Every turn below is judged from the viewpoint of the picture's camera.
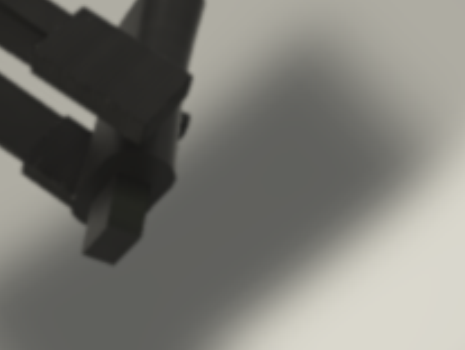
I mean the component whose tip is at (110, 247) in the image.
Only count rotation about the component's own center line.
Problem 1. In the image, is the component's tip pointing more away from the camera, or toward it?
Toward
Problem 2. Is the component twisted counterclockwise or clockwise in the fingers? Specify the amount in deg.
Clockwise, 15°
